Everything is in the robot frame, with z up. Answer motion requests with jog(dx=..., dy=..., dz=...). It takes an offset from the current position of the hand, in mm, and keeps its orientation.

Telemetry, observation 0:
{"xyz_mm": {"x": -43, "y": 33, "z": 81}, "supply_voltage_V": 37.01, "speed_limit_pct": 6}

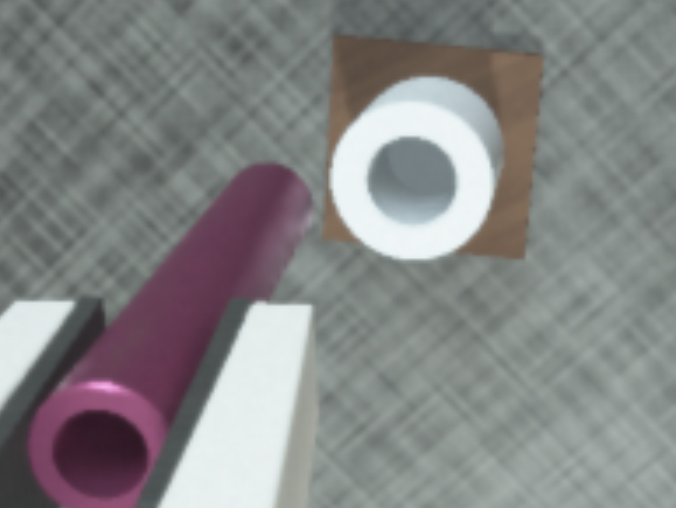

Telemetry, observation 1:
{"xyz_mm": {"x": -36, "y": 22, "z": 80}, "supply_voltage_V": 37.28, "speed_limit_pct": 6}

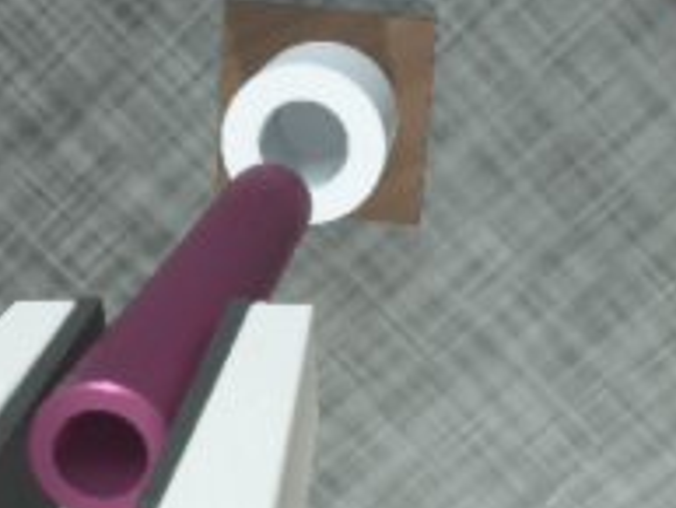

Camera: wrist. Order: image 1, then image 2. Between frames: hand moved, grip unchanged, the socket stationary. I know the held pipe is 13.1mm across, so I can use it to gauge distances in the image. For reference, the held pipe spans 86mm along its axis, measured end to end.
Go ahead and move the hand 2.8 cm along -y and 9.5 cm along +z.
jog(dx=0, dy=-28, dz=95)

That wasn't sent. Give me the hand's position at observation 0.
{"x": -43, "y": 33, "z": 81}

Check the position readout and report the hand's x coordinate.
-36

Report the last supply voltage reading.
37.28 V
